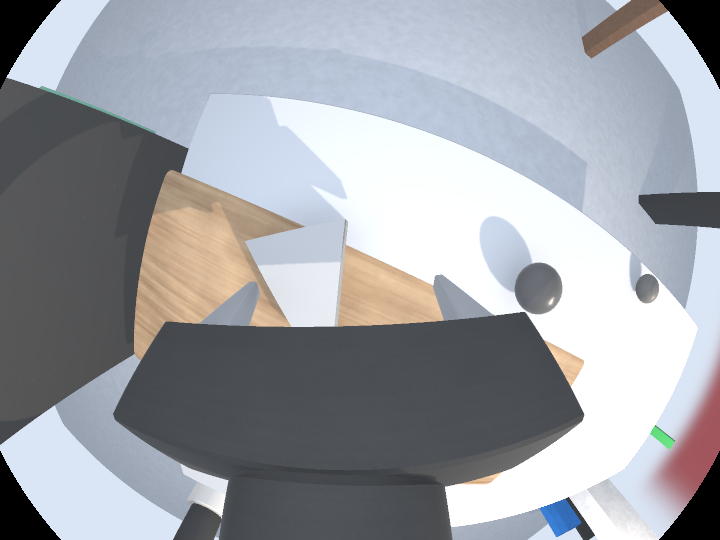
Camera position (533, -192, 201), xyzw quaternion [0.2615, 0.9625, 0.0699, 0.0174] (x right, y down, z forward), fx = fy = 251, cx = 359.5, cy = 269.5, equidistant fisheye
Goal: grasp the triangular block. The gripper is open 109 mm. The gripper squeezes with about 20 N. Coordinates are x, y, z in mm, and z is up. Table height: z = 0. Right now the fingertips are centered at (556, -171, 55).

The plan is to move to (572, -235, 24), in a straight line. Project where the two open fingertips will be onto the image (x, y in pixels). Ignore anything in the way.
(218, 218) and (357, 207)

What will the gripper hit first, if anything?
Nothing

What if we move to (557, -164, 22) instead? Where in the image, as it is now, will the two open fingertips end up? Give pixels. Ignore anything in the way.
(278, 286) and (423, 281)

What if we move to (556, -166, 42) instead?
(269, 289) and (431, 283)

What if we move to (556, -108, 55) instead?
(311, 367) and (470, 356)

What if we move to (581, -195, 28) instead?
(231, 268) and (376, 262)

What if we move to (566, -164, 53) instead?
(253, 303) and (424, 298)

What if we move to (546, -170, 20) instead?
(286, 272) and (432, 266)

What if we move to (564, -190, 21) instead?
(254, 261) and (398, 255)
